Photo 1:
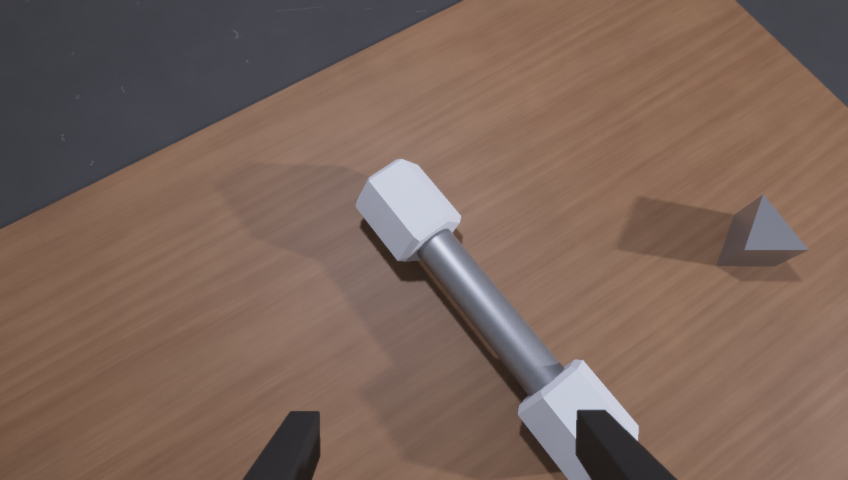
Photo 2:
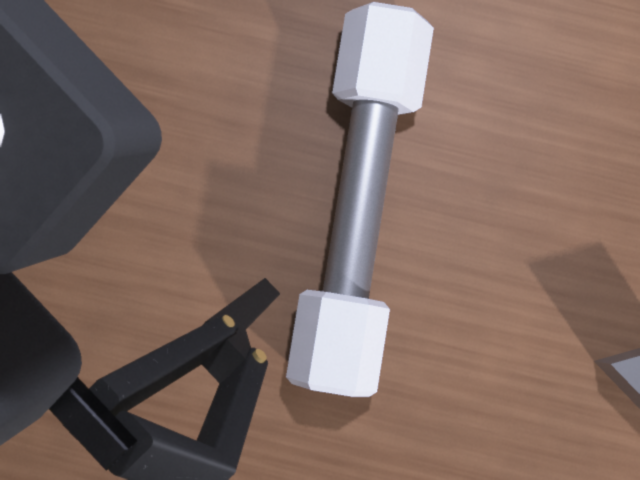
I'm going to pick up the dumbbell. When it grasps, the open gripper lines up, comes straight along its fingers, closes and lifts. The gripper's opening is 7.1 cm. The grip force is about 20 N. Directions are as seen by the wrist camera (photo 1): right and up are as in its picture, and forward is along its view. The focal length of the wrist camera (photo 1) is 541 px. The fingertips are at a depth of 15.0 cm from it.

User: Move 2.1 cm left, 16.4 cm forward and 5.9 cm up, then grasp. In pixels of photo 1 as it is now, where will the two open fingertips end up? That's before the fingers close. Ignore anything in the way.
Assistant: [338, 231] and [461, 231]

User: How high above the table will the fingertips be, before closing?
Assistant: 2.4 cm

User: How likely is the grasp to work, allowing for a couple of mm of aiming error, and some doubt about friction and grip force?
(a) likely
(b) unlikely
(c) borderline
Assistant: b

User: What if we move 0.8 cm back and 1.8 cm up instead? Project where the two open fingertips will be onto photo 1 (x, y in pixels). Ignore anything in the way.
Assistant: [314, 375] and [584, 374]

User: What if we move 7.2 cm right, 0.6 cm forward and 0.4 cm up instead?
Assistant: [573, 412] and [816, 411]
